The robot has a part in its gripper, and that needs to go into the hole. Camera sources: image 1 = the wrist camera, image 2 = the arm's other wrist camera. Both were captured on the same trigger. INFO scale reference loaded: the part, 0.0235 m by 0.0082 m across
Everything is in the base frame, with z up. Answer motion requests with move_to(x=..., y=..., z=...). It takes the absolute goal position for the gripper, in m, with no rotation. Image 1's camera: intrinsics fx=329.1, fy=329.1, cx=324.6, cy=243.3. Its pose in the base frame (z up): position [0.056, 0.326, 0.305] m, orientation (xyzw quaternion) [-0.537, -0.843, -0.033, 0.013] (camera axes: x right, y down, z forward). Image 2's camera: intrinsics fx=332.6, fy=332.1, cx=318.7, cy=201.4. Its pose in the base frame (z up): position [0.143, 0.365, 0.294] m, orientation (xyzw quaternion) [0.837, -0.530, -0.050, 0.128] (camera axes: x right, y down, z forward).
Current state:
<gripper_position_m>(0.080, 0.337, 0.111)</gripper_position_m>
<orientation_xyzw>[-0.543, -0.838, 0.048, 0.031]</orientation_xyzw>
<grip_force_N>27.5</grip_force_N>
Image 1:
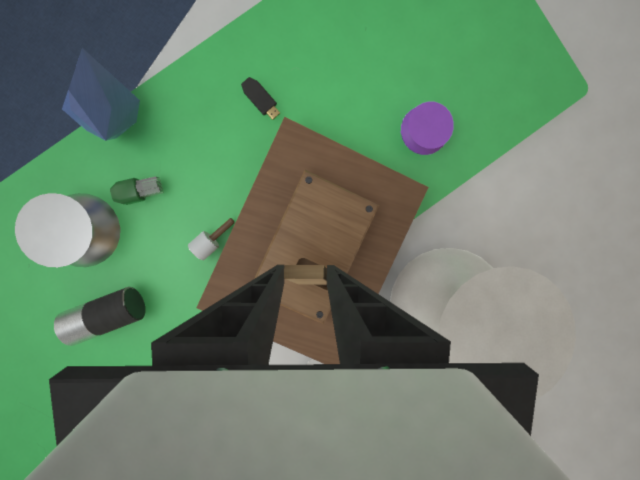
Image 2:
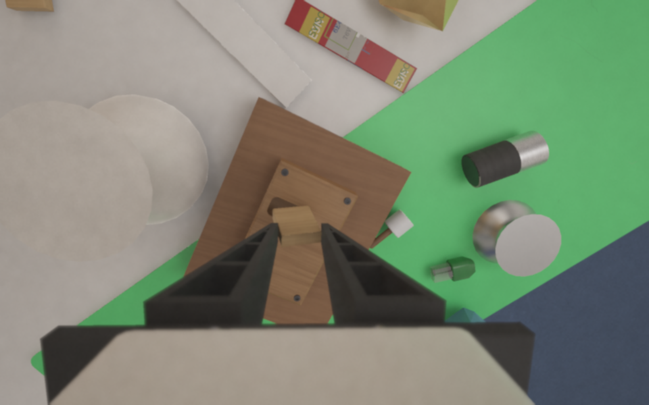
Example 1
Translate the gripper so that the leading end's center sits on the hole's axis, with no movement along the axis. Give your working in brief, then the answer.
Now at (0.080, 0.337, 0.111)
Move by (-0.002, 0.000, 0.000)
x: 0.080 - 0.002 = 0.078
y: 0.337 + 0.000 = 0.337
z: 0.111 + 0.000 = 0.111
=> move_to(x=0.078, y=0.337, z=0.111)

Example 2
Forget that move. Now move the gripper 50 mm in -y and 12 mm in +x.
move_to(x=0.092, y=0.287, z=0.111)
